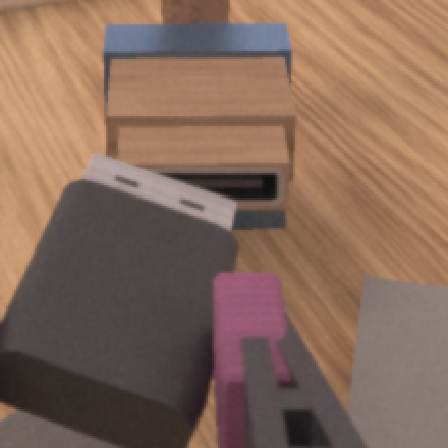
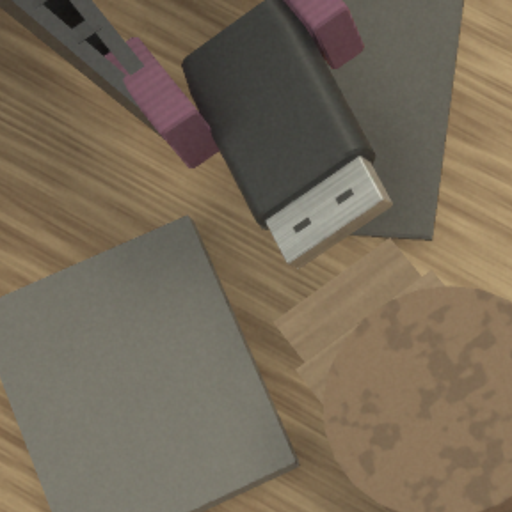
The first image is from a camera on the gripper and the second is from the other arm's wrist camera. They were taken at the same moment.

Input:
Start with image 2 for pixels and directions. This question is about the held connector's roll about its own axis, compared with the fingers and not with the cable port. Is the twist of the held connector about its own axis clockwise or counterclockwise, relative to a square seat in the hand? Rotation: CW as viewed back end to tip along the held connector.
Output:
clockwise
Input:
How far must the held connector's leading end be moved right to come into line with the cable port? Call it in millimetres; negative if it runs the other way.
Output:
-6.5
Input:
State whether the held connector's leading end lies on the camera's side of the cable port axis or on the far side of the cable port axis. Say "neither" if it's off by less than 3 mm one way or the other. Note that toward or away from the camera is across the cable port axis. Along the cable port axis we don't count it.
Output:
camera's side
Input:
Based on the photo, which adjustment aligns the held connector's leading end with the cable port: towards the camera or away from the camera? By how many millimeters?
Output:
3.7 mm away
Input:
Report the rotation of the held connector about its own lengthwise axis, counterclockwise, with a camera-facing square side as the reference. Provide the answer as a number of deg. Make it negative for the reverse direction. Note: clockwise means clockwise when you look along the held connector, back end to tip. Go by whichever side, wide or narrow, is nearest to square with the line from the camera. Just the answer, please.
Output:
-18.9
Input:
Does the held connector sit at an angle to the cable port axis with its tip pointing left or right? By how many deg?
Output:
10.3° left
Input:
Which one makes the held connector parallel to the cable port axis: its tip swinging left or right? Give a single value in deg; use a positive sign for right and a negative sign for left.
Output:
10.3
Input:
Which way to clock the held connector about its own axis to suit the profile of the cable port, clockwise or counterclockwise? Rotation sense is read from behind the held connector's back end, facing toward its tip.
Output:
counterclockwise
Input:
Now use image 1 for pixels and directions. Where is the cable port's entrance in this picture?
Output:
(203, 186)
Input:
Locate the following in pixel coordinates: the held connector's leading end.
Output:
(161, 188)
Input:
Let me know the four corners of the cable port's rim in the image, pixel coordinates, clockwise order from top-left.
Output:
(128, 173), (278, 172), (277, 200), (129, 200)
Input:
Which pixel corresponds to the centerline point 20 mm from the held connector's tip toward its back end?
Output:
(134, 268)
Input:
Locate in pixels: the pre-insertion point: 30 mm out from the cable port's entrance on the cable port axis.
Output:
(211, 315)
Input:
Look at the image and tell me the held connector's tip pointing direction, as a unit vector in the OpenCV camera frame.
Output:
[0.19, -0.37, 0.91]
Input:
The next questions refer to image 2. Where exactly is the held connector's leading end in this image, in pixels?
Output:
(340, 234)
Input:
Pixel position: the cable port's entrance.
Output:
(338, 287)
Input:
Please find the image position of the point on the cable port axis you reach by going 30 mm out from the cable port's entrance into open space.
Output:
(246, 174)
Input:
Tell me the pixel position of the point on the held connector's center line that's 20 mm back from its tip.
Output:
(294, 147)
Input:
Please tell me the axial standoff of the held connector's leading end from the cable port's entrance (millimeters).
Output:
6.3
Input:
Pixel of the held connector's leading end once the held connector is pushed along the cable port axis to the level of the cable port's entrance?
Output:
(360, 259)
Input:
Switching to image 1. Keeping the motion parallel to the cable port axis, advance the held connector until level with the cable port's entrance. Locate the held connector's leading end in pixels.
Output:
(161, 165)
